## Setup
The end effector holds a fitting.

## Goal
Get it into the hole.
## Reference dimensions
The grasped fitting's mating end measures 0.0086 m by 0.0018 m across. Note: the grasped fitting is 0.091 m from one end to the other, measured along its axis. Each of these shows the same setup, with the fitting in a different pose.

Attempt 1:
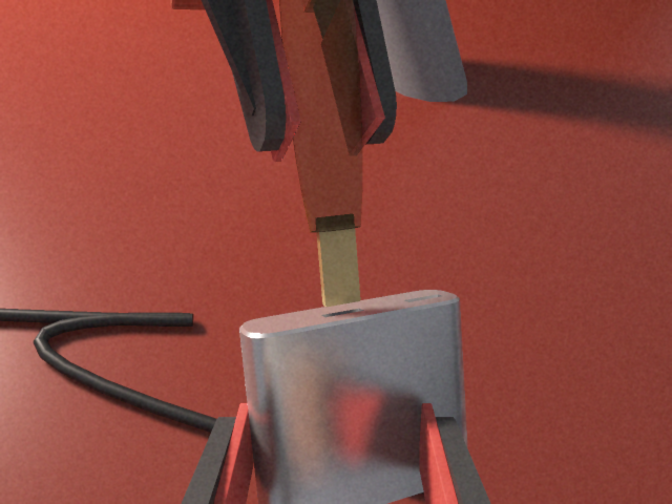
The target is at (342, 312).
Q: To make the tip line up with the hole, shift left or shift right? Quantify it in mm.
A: 0 mm
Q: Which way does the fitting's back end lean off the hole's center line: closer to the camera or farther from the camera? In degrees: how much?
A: 0°
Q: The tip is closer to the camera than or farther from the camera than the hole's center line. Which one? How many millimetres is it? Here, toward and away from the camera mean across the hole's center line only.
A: 0 mm
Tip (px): (341, 303)

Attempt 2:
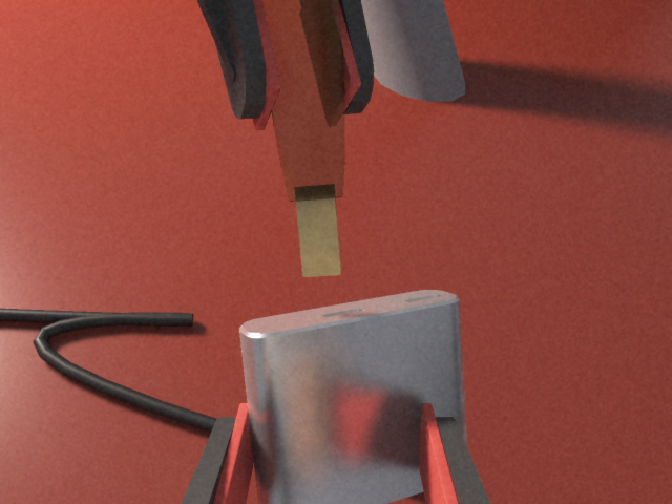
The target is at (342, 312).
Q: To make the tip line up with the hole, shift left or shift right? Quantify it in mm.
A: 4 mm right
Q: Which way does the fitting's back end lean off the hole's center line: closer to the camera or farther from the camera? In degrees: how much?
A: 0°
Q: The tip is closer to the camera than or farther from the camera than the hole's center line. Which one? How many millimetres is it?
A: 2 mm closer
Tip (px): (322, 275)

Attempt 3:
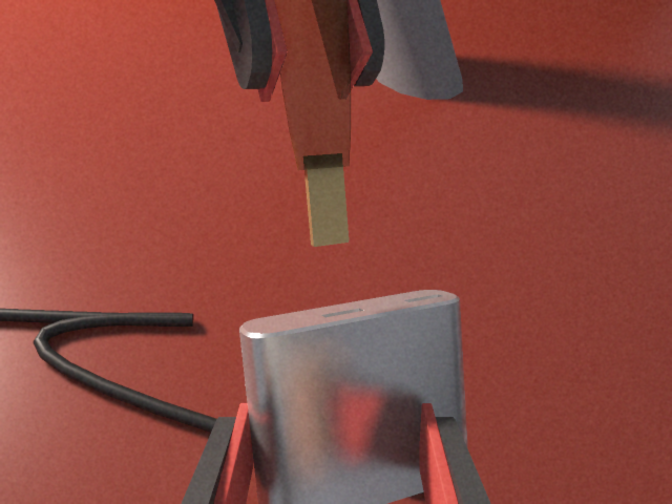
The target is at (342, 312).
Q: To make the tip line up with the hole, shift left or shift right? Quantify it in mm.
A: 2 mm right
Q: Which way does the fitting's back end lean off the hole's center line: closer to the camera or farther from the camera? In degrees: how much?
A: 0°
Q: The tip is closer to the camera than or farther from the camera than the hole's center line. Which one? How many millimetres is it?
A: 1 mm farther
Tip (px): (330, 244)

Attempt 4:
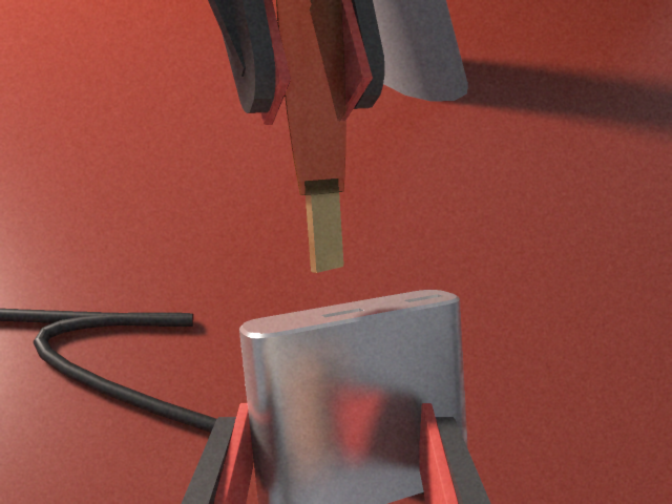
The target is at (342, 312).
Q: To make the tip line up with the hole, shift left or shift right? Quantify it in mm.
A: 3 mm right
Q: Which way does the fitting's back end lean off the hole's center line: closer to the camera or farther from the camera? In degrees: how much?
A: 0°
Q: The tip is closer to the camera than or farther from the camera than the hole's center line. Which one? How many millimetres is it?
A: 1 mm closer
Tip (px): (327, 269)

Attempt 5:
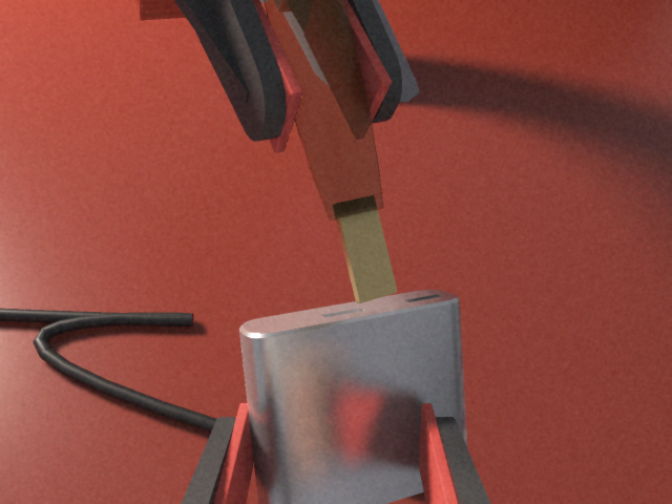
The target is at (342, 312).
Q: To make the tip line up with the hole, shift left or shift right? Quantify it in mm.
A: 8 mm left
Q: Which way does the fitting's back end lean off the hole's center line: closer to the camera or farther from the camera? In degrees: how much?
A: 6° farther
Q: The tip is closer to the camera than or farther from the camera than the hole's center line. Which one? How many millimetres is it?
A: 16 mm closer
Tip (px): (377, 297)

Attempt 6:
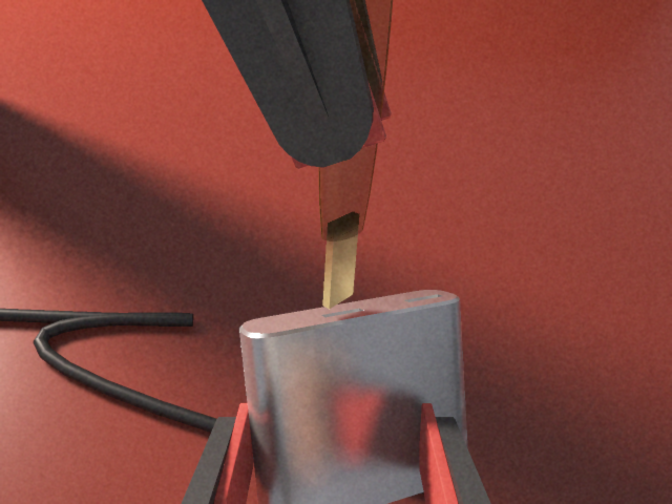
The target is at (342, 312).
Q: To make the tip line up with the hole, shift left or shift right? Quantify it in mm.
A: 1 mm right
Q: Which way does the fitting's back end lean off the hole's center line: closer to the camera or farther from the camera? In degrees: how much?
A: 19° closer
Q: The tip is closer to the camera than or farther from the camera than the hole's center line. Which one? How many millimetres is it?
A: 2 mm closer
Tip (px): (338, 300)

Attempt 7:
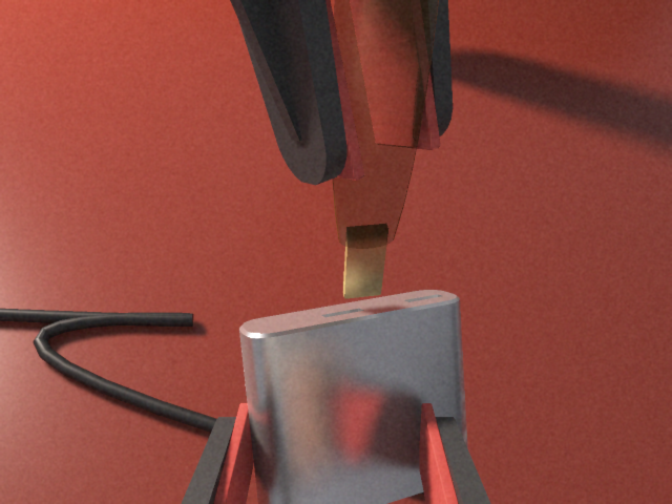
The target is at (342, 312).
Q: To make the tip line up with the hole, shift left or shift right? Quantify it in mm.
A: 5 mm left
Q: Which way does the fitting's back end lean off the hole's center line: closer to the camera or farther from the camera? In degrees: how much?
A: 34° closer
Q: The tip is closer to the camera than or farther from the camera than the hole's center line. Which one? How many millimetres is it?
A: 2 mm farther
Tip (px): (361, 294)

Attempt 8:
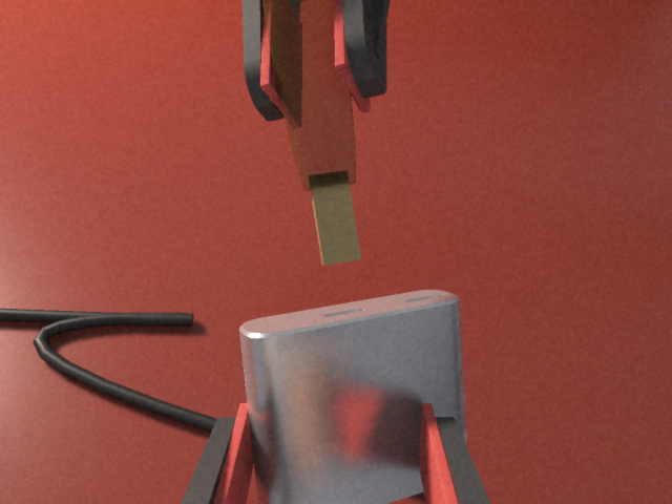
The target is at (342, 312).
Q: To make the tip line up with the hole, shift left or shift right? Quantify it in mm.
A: 1 mm left
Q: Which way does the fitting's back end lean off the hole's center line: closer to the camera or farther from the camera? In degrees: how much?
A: 7° farther
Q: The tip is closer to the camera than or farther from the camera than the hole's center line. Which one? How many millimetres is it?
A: 2 mm closer
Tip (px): (341, 262)
